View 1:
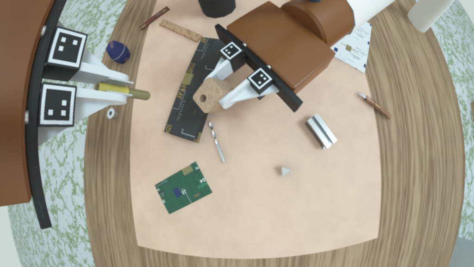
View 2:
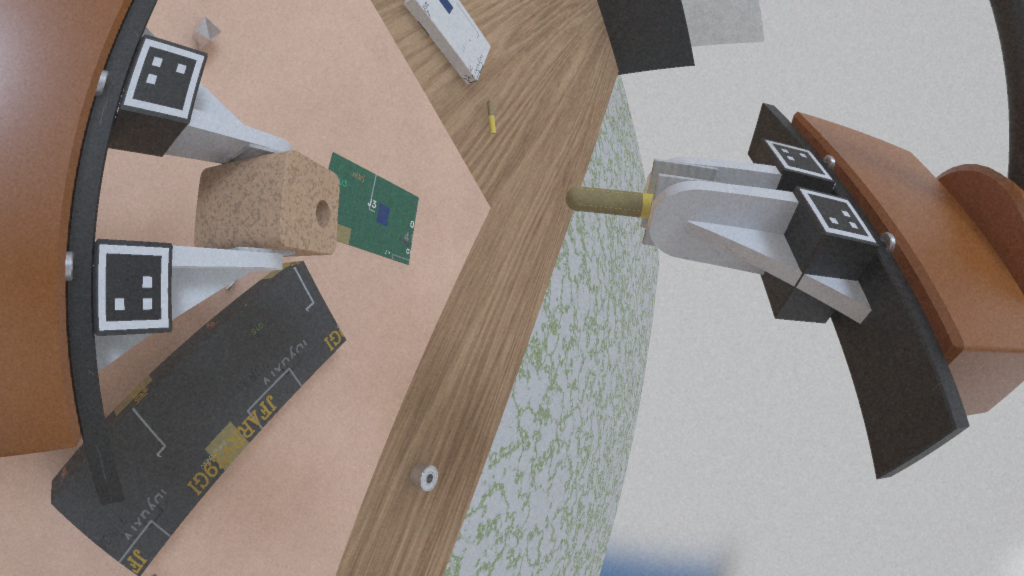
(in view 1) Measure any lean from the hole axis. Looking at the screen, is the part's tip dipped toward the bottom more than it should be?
Yes
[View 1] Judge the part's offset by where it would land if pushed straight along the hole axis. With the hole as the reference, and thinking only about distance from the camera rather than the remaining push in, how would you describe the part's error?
Closer to the camera than the target
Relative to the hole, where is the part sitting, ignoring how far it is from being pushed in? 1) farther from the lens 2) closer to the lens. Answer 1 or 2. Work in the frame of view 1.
2
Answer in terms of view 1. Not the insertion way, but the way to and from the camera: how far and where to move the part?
2.2 mm farther from the camera
